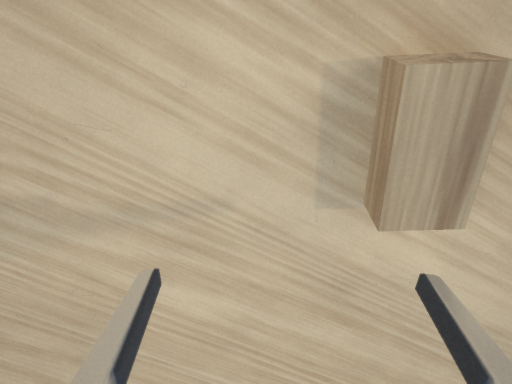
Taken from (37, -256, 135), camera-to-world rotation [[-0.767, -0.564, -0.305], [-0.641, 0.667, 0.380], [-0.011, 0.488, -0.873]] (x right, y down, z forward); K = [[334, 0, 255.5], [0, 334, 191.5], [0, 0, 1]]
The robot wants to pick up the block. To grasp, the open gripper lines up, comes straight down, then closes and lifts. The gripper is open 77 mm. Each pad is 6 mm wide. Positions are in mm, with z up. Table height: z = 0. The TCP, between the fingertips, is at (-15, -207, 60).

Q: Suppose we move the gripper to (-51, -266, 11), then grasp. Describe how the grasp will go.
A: It's held firmly, and lifts cleanly.

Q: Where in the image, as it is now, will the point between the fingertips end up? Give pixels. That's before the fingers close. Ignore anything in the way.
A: (450, 148)
